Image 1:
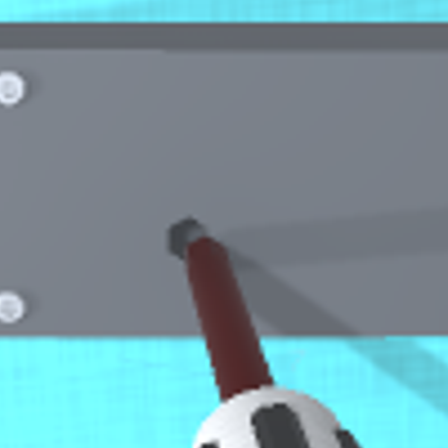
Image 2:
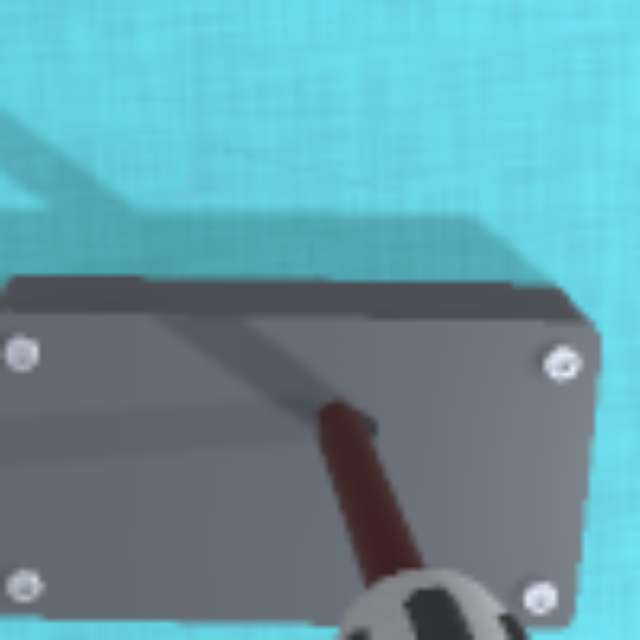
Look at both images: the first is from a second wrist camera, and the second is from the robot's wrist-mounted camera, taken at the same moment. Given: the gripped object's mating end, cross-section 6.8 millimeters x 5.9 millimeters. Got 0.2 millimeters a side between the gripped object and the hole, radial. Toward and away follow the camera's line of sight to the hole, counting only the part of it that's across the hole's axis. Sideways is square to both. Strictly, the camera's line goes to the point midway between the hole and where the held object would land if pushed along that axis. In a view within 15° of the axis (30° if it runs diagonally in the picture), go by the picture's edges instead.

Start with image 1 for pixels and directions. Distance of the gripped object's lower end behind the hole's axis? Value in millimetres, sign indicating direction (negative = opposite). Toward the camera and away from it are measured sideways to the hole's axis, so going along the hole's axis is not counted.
+2.9
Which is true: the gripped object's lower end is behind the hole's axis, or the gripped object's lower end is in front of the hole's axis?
behind
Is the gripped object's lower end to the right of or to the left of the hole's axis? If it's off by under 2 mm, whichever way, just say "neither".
neither
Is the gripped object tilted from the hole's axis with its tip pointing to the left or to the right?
right
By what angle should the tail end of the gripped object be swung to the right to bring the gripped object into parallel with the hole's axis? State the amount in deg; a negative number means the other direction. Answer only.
+2
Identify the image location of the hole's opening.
(188, 239)
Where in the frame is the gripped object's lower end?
(204, 255)
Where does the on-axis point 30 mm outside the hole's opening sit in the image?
(214, 301)
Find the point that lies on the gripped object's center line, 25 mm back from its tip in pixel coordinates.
(220, 306)
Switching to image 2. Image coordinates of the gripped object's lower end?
(337, 421)
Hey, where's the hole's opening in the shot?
(353, 432)
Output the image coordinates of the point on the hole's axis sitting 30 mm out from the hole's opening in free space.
(371, 499)
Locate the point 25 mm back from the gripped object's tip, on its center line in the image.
(358, 477)
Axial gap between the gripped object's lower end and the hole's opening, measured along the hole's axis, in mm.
1.7 mm
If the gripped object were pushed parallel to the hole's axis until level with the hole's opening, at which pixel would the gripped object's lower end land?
(336, 417)
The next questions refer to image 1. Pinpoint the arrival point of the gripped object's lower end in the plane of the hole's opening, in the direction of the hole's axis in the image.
(203, 252)
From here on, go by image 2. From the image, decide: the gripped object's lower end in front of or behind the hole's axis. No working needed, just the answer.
in front
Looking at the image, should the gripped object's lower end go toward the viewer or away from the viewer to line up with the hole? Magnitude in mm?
2.7 mm away
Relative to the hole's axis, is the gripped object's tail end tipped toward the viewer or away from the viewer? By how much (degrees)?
1° away
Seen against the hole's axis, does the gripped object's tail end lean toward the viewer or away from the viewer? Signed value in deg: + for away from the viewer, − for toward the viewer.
+1
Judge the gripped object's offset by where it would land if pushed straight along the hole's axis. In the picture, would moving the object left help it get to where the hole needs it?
No
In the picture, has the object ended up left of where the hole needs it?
Yes
